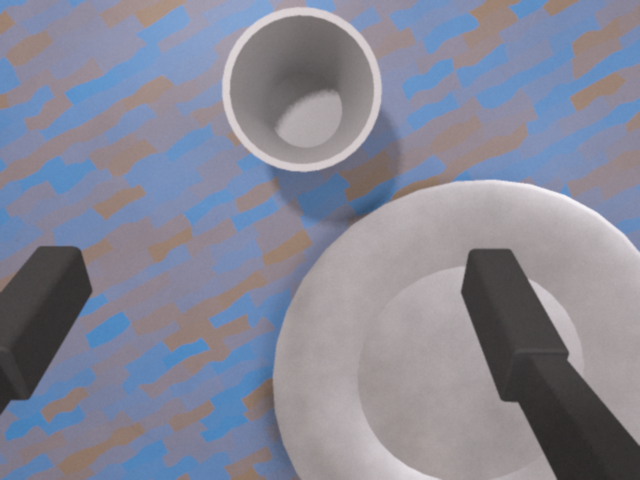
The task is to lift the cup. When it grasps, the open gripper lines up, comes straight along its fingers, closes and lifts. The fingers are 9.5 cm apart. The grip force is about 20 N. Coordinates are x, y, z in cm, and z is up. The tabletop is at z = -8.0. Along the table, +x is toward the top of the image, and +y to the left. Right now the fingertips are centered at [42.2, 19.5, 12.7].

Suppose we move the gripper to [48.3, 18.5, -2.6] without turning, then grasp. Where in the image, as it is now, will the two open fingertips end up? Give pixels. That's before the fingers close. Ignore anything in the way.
[226, 100] and [405, 102]

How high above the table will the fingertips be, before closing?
5.4 cm

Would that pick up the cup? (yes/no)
yes

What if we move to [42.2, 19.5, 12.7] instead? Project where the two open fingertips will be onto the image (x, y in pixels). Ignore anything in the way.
[87, 270] and [464, 272]

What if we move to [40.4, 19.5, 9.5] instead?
[135, 304] and [433, 306]

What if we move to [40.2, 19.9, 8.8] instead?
[129, 305] and [415, 306]

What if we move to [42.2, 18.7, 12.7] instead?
[117, 270] and [493, 272]
